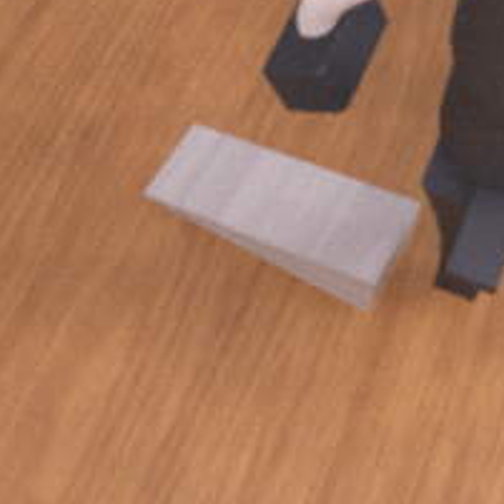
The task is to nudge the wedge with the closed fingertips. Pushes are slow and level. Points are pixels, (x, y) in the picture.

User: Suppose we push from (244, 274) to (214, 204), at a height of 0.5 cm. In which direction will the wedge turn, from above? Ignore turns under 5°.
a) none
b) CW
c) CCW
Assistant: b
